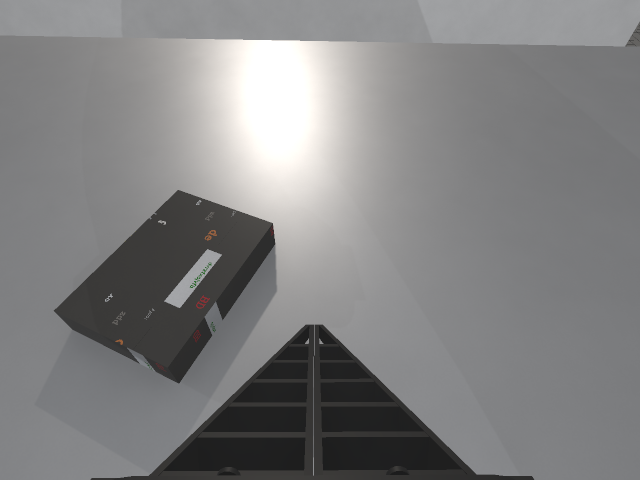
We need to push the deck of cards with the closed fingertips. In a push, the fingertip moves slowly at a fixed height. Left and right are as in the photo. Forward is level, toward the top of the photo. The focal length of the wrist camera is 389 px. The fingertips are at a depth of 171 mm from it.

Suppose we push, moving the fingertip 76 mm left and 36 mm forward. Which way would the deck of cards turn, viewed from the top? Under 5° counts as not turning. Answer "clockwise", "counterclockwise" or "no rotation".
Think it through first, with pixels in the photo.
The push goes from (314, 330) to (161, 263).
In the photo, it goes mostly left.
The center of mass is at (178, 273). Projected to the push's height, it's at (176, 269).
The push's line passes through the center of mass.
Pushing left, through the center of mass, slides it with almost no turn.
Answer: no rotation
